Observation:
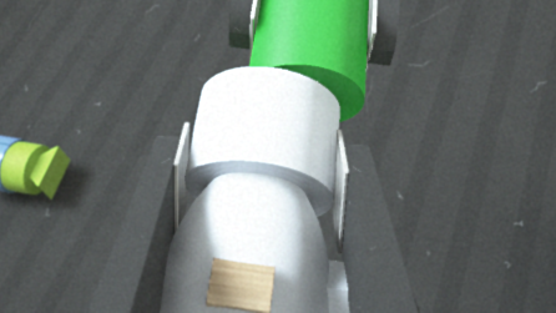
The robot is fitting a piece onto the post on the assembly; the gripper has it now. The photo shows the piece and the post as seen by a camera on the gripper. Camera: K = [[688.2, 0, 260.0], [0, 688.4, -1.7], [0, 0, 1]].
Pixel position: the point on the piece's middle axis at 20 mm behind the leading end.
(257, 198)
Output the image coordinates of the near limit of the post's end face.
(309, 64)
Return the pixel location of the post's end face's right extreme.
(363, 104)
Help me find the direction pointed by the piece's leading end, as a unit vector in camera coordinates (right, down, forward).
[0.13, -0.78, 0.61]
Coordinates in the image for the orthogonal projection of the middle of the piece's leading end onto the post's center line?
(304, 102)
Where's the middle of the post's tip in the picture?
(304, 96)
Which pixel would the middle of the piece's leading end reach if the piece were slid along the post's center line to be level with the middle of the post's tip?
(271, 98)
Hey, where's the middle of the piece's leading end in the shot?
(270, 104)
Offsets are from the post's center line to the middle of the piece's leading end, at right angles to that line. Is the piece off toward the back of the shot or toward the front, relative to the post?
Toward the back
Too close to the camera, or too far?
Too far.
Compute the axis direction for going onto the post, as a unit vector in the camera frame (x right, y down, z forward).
[0.13, -0.78, 0.61]
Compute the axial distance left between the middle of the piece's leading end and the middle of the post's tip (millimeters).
1.4
